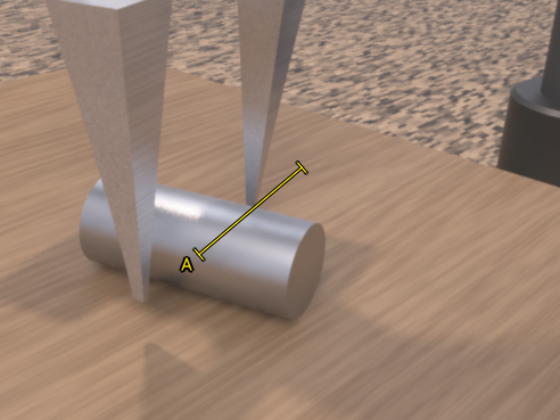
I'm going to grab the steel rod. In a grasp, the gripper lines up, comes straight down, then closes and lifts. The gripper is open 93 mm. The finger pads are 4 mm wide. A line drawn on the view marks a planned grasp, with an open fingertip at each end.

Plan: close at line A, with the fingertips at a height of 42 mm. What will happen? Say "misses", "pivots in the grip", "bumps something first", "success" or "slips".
misses
